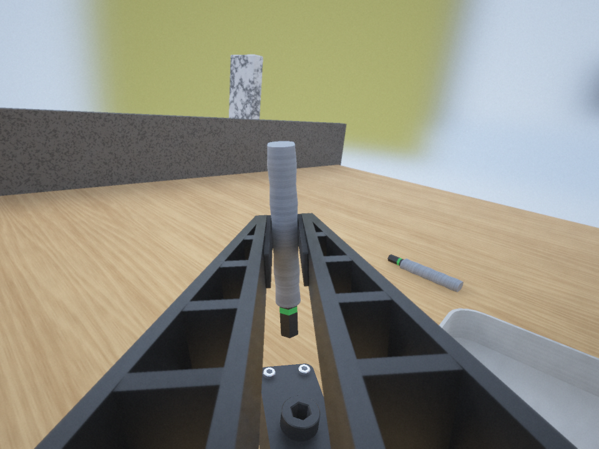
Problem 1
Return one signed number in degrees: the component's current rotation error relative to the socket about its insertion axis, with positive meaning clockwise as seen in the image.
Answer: 10
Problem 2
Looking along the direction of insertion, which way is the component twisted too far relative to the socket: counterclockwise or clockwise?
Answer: clockwise
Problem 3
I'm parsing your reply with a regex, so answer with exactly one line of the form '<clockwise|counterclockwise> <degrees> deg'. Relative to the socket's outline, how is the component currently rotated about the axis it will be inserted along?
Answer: clockwise 10 deg
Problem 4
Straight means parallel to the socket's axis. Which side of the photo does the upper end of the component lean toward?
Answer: The left.
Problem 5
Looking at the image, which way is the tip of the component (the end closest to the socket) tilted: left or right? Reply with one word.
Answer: right
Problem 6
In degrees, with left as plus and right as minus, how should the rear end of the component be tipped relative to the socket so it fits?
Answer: -7°
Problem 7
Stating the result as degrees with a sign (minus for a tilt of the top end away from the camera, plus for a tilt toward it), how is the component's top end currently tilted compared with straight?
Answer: +2°
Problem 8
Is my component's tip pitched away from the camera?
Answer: Yes.
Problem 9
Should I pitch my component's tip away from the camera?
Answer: No.
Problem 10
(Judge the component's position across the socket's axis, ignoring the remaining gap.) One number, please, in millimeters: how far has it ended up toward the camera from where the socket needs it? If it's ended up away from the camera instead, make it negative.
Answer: -12.0 mm
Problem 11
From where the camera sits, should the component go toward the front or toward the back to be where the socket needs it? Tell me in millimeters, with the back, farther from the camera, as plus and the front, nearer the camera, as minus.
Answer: -12.0 mm
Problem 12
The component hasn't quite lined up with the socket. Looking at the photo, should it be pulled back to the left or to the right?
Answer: It should be pulled back to the right.
